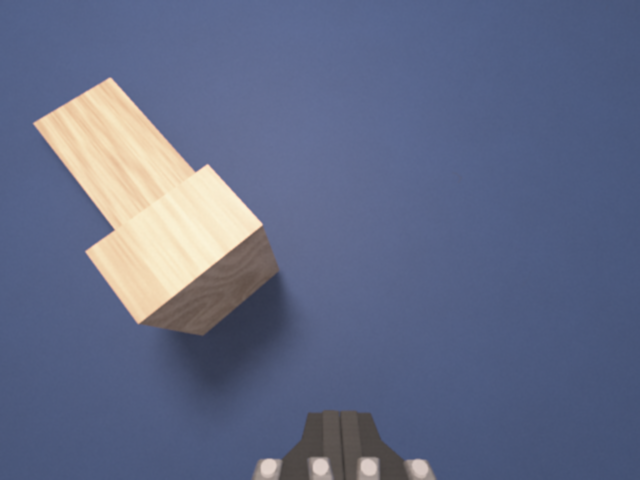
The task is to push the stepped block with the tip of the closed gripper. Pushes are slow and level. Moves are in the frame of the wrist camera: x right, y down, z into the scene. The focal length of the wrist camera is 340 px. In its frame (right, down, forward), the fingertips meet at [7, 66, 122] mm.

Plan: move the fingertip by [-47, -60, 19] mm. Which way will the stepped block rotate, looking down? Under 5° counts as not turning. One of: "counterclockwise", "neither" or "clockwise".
neither

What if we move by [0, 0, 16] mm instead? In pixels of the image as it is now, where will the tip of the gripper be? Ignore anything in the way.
[336, 403]

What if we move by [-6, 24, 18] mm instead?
[322, 458]

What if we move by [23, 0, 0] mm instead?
[403, 424]

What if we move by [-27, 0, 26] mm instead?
[273, 392]

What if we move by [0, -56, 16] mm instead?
[336, 264]

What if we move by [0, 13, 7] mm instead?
[337, 448]

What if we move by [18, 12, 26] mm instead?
[377, 420]
